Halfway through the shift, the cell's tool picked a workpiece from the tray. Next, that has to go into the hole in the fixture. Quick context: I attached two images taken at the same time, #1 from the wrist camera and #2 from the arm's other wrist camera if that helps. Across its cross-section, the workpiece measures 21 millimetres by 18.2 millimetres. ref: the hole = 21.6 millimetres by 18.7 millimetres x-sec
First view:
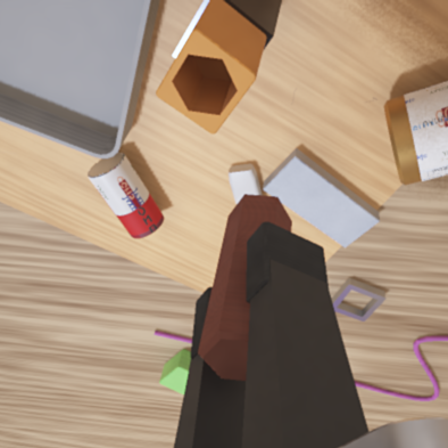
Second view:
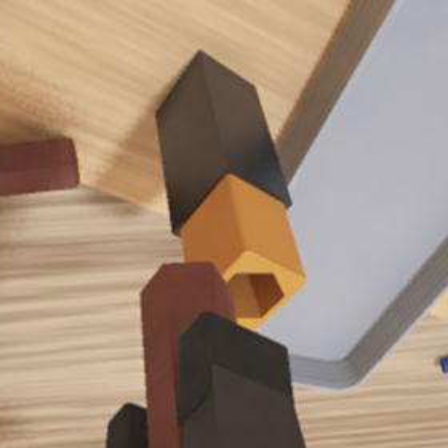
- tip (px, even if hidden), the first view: (260, 216)
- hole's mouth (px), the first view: (204, 86)
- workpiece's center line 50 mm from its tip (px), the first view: (243, 334)
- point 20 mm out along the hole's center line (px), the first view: (192, 115)
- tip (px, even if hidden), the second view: (185, 287)
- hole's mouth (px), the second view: (249, 296)
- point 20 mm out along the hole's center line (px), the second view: (261, 349)
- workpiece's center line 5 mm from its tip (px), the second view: (187, 303)
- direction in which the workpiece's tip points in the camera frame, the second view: [-0.09, -0.81, 0.58]
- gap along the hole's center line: 26 mm
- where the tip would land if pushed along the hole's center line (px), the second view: (174, 215)
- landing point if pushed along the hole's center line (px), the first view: (267, 172)

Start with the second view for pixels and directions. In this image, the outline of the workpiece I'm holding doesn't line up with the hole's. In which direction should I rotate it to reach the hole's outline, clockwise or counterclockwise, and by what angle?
Clockwise, 3.8°.

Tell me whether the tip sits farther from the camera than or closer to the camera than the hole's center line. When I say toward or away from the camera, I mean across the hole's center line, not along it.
closer

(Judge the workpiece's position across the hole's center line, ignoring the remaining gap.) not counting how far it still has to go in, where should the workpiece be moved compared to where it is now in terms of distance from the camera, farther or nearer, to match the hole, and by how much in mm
farther, 34 mm

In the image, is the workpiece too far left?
Yes

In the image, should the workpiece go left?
No
